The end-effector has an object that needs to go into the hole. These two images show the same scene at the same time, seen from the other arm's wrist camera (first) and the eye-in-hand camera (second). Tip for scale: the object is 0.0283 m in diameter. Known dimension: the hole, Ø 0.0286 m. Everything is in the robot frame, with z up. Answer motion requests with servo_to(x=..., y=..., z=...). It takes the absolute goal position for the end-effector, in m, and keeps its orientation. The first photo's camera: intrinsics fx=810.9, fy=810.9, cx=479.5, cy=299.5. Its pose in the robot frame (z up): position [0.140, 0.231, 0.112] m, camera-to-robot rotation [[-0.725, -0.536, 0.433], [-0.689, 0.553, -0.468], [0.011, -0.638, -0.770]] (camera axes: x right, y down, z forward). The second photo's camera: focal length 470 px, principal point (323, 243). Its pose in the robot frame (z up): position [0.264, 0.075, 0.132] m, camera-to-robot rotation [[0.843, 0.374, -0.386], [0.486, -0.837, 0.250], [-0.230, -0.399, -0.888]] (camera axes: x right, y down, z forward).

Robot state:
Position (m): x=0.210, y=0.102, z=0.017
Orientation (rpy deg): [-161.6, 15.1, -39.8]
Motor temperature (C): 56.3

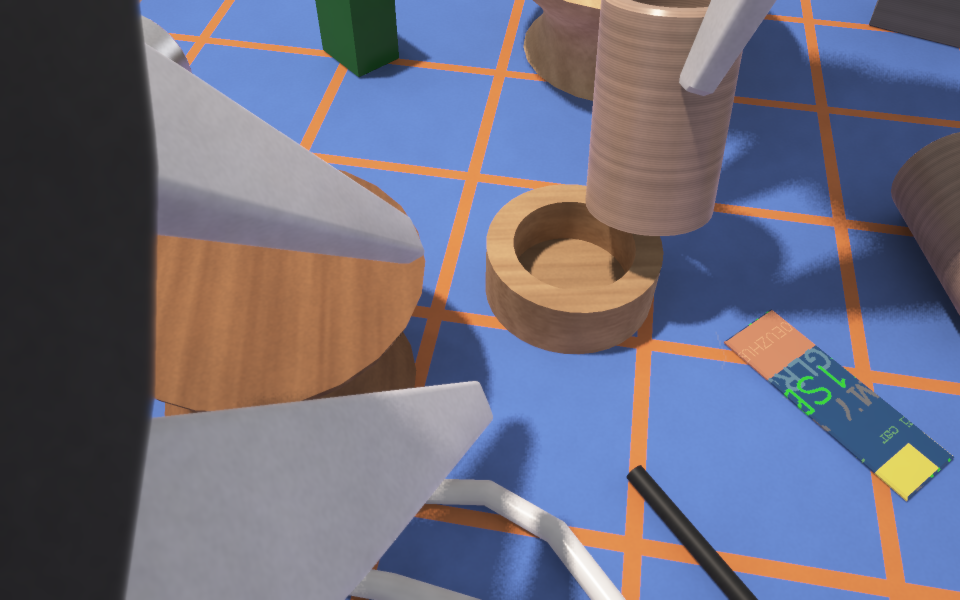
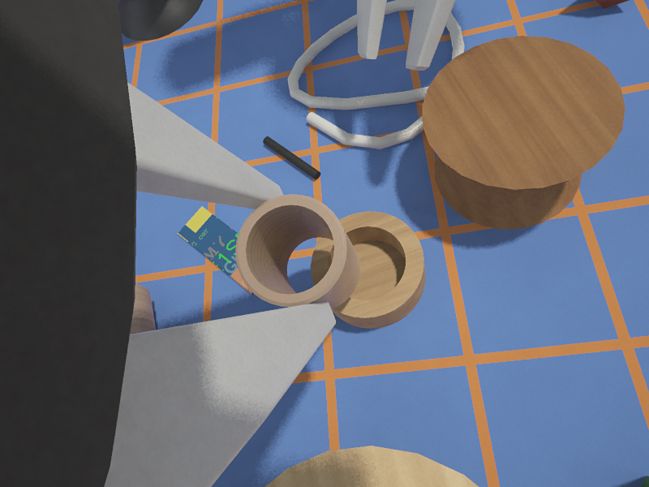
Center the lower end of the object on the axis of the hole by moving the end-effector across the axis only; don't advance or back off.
servo_to(x=0.220, y=0.114, z=0.017)
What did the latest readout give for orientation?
[-161.6, 15.1, -39.8]
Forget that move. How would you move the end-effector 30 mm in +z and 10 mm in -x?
servo_to(x=0.200, y=0.102, z=0.047)
